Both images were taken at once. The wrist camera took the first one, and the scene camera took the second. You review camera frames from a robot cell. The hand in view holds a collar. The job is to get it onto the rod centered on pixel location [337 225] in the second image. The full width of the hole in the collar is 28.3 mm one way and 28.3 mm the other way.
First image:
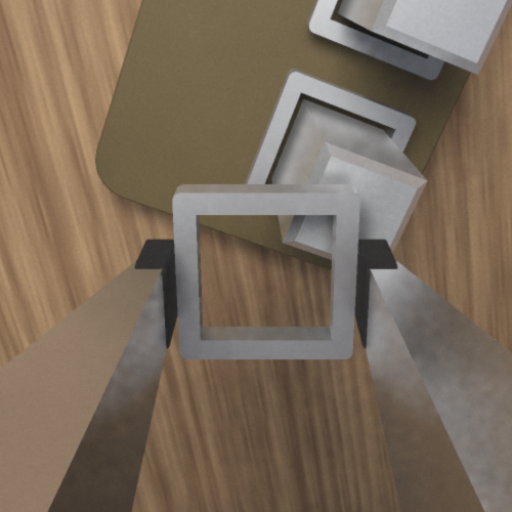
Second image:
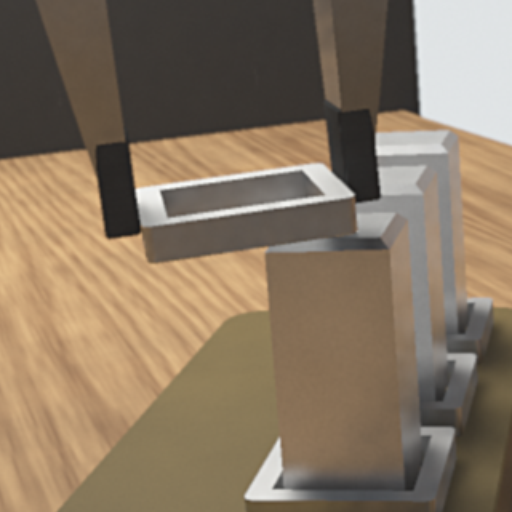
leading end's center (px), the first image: (266, 267)
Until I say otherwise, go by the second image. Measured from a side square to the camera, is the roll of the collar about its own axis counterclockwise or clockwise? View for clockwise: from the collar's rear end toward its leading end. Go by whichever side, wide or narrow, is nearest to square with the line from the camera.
counterclockwise
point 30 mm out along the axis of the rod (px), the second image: (327, 75)
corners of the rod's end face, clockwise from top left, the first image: (330, 156), (417, 188), (378, 270), (294, 241)
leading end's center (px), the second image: (243, 227)
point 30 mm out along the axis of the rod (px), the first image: (380, 267)
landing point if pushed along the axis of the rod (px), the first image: (265, 260)
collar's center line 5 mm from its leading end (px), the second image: (240, 201)
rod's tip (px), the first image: (355, 215)
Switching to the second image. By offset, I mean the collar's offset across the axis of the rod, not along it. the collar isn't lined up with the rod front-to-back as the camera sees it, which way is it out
forward, toward the camera
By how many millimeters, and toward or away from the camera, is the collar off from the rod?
12.8 mm toward the camera.
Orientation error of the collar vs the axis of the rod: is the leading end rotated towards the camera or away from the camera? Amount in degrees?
0°
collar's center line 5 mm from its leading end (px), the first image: (266, 276)
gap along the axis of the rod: 4.1 mm
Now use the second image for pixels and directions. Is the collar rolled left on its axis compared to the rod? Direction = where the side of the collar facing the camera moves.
no
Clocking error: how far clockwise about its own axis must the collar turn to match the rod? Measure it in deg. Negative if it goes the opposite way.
21
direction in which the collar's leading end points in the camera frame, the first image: [0.00, -0.37, 0.93]
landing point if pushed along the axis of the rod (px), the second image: (245, 248)
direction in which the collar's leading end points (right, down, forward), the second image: [0.10, 0.98, 0.19]
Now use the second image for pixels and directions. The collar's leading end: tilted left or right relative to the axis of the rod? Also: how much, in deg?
2° right
